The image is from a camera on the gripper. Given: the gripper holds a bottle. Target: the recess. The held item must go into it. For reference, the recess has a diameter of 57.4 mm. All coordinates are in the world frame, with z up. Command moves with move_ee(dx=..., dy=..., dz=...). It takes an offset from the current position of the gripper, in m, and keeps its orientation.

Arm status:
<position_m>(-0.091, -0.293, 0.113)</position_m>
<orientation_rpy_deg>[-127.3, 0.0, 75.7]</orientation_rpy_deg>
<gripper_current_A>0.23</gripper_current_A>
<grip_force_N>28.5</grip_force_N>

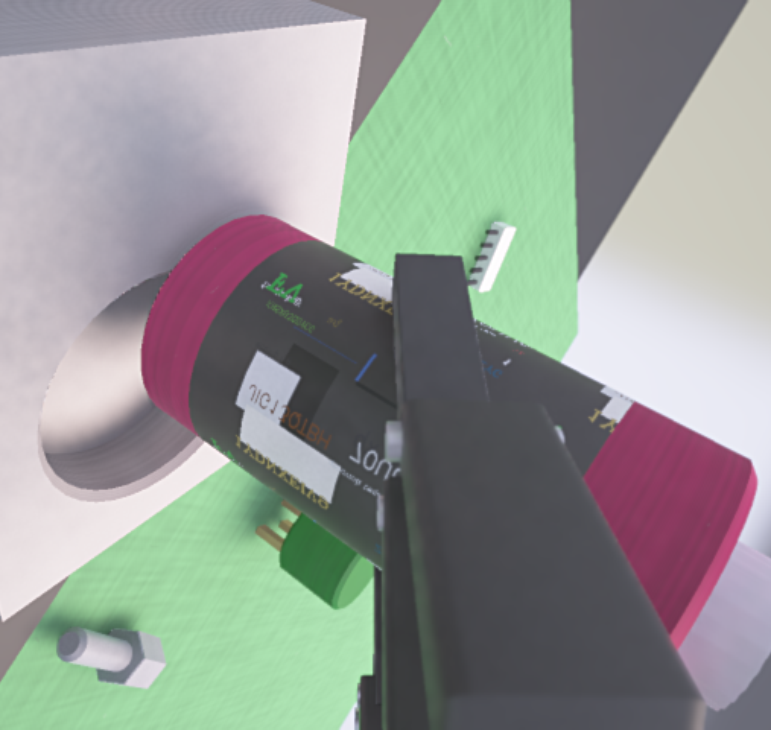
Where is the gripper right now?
(-0.091, -0.293, 0.113)
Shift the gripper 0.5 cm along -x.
move_ee(dx=-0.005, dy=0.000, dz=0.000)
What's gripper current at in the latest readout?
0.23 A
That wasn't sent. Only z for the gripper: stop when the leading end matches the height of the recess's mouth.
move_ee(dx=0.000, dy=0.000, dz=-0.001)
